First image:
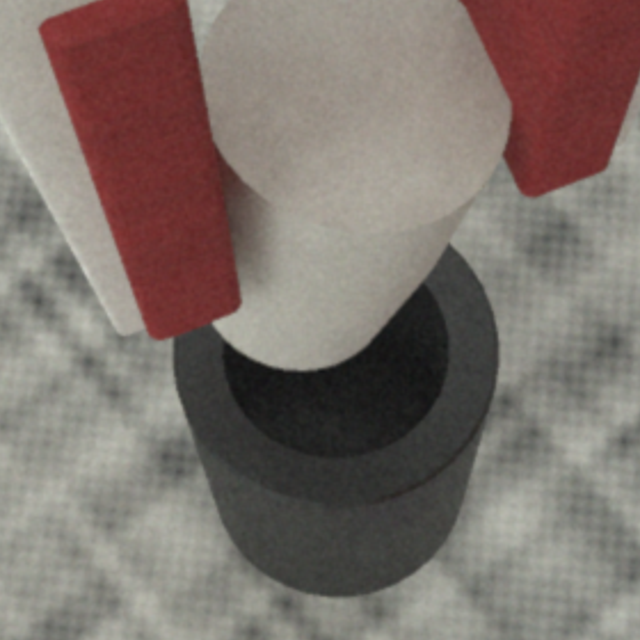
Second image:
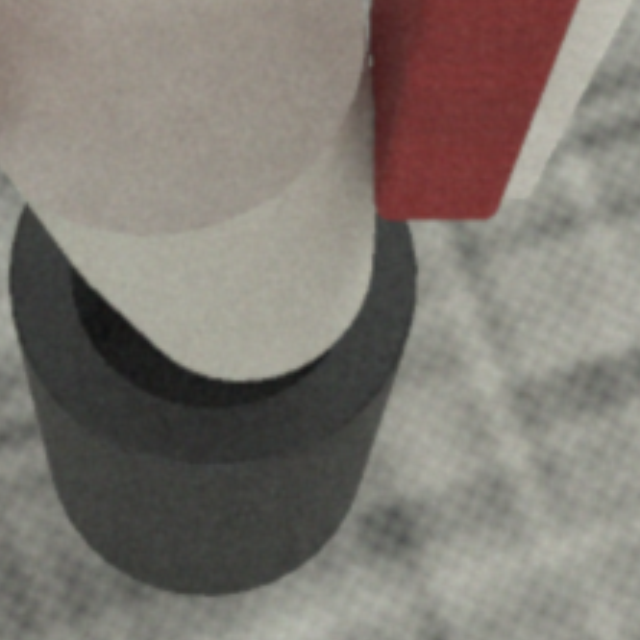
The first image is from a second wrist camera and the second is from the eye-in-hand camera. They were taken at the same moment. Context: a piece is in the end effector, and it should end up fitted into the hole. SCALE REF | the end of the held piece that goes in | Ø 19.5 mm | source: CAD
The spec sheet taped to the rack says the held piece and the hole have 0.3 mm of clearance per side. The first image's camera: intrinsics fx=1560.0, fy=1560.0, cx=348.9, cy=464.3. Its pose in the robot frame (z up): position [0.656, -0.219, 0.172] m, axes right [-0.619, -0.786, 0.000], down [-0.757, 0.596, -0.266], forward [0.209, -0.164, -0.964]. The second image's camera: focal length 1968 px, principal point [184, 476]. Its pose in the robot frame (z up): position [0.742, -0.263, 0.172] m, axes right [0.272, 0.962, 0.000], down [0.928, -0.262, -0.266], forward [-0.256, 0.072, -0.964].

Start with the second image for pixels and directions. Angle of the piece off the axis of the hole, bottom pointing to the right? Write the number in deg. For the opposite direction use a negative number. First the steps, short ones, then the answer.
Bottom at [248, 262]
20 mm back along its center line: [194, 126]
If it were straight, that would be at [259, 128]
The difference has a component of 65.3 px to the left
At about 18.07 px/mm, that's 65.3 / 18.07 = 3.6 mm
Its top leans asin(3.6 / 20) = 10° that way, so its bottom points to the right
Answer: 10

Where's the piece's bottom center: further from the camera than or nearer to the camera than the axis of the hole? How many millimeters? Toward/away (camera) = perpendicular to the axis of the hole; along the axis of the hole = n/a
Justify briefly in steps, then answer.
The second image: bottom at [248, 262], hole at [213, 272]
The first image: bottom at [295, 278], hole at [335, 348]
Let g be the gap along the axis, d the offset away from the second image's camera, and s the offset to the right in the second image
s ≈ 2.3 mm
In the second image it looks 0.7 mm out along the axis: 0.36 g + 0.93 d - 0.02 s = 0.7
In the first image it looks 5.8 mm out along the axis: 0.34 g - 0.9 d - 0.28 s = 5.8
Solving: g = 10.4 mm, d = -3.2 mm
Answer: nearer, 3.2 mm

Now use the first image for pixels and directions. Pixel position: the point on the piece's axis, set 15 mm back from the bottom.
[323, 191]

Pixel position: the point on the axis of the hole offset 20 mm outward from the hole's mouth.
[333, 259]

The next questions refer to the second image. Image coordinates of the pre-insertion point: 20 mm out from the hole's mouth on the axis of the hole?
[217, 152]

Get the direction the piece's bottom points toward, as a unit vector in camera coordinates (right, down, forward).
[0.18, 0.28, 0.94]

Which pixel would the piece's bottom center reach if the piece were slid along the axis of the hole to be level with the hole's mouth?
[243, 318]

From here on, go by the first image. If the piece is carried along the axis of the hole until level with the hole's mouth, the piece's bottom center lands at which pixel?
[299, 323]
